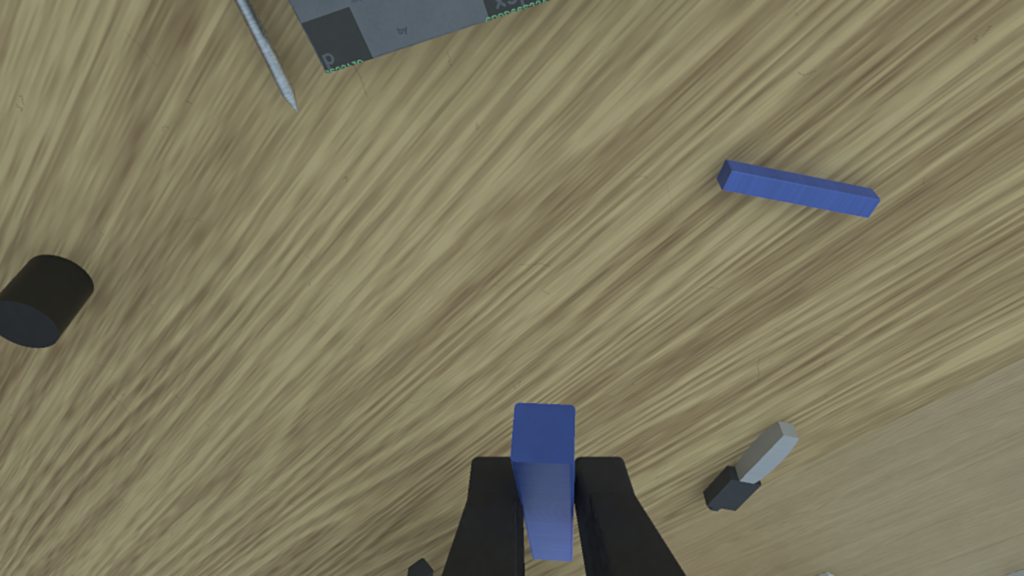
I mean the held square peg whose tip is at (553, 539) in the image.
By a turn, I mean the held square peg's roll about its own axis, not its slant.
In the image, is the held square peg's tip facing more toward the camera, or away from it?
Away
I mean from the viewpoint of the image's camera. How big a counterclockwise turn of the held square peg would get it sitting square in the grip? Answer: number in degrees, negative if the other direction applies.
4
